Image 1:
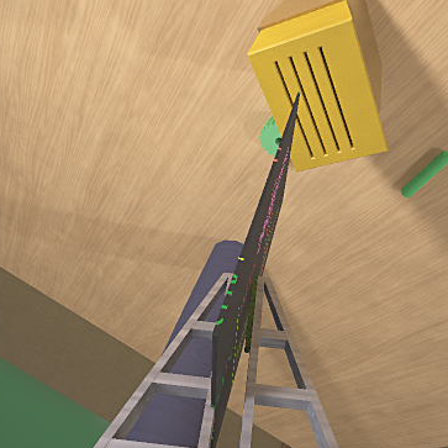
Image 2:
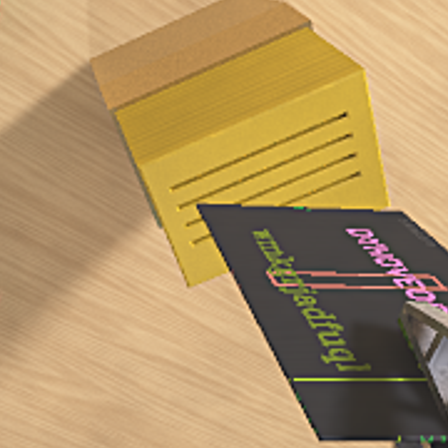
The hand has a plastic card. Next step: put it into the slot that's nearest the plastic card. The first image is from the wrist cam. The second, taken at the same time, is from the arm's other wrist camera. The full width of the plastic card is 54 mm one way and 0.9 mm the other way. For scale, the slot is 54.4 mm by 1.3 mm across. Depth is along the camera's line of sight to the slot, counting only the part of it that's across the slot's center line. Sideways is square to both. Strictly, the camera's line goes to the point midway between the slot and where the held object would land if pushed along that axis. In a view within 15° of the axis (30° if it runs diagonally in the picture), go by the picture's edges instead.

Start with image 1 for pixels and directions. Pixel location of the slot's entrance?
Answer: (295, 113)

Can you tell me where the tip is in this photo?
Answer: (289, 151)

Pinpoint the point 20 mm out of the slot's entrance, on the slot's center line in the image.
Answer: (292, 134)

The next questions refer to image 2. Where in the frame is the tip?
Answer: (300, 208)

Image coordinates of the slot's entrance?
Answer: (257, 153)

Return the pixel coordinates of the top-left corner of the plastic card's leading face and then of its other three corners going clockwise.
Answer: (201, 202), (396, 210), (395, 213), (201, 206)

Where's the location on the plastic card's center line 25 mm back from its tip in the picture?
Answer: (338, 252)

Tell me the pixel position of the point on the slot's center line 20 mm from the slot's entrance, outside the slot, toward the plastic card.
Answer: (281, 184)

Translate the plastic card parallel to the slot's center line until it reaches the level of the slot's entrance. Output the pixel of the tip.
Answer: (258, 153)

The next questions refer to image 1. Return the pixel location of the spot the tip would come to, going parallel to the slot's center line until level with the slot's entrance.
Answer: (295, 113)

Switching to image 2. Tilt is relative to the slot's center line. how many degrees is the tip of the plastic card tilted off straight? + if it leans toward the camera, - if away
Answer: -6°

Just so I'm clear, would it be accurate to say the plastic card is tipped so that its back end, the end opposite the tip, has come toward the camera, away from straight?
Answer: Yes

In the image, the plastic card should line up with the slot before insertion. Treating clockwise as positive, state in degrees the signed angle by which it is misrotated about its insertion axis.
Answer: +27°

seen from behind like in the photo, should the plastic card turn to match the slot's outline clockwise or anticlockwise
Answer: anticlockwise

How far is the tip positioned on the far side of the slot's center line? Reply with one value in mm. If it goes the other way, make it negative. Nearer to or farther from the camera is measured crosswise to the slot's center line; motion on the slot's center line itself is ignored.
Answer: 0.0

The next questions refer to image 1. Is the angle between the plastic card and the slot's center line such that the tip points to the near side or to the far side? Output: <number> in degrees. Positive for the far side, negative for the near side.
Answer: -3
